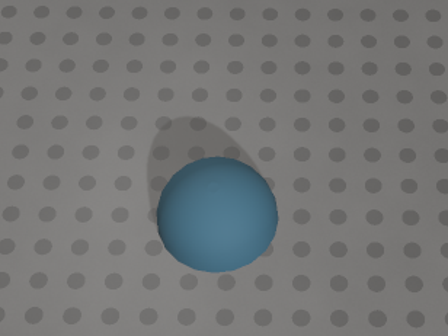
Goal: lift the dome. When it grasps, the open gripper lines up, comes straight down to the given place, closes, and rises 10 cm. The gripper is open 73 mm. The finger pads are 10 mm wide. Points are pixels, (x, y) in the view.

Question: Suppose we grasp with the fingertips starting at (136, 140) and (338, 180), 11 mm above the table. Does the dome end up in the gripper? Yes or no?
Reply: No
